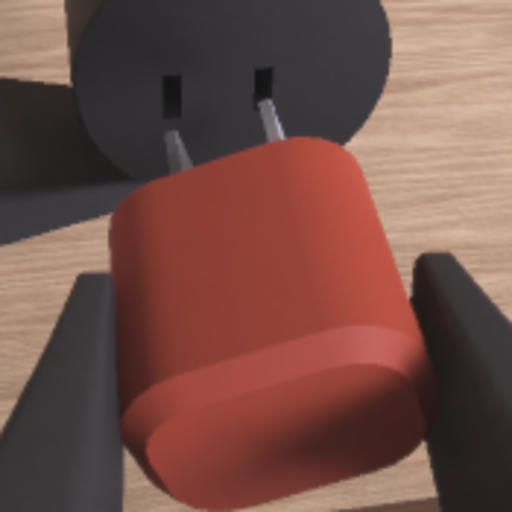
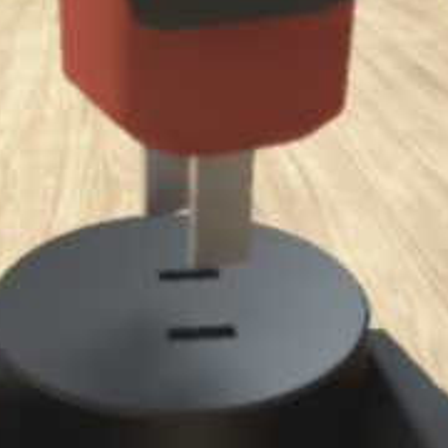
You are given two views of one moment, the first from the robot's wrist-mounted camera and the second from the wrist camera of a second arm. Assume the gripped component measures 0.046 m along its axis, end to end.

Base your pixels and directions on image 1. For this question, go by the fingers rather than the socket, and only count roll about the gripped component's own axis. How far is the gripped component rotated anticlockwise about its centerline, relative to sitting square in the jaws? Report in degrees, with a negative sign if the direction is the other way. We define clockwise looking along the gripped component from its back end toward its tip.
+17
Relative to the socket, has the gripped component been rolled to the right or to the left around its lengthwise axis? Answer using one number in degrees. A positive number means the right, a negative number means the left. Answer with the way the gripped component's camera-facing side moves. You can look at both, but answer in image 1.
-19
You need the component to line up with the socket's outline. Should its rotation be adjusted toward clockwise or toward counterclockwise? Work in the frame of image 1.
It should be adjusted toward clockwise.
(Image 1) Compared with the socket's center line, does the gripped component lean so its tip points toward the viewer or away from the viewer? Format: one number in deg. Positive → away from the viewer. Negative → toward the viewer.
-1
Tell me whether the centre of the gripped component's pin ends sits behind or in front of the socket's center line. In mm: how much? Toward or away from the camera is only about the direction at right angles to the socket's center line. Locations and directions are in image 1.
in front, 0.5 mm
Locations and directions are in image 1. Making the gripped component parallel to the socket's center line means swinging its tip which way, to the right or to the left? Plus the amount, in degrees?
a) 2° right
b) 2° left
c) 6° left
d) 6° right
b
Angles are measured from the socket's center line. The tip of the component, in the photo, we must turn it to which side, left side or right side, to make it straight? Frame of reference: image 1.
left
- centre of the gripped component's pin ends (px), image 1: (223, 131)
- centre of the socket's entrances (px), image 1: (217, 93)
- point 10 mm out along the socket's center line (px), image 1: (230, 139)
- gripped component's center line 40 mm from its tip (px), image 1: (277, 388)
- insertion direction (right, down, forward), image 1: [-0.14, -0.59, 0.80]
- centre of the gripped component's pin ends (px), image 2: (191, 236)
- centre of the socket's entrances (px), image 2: (195, 302)
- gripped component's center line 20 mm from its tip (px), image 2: (195, 60)
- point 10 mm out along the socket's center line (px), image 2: (194, 223)
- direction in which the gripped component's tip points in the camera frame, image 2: [0.02, 0.90, 0.43]
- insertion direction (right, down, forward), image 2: [0.04, 0.92, 0.39]
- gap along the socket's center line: 8.7 mm
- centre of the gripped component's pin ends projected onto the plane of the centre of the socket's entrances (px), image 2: (192, 305)
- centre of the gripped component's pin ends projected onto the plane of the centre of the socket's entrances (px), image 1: (213, 91)
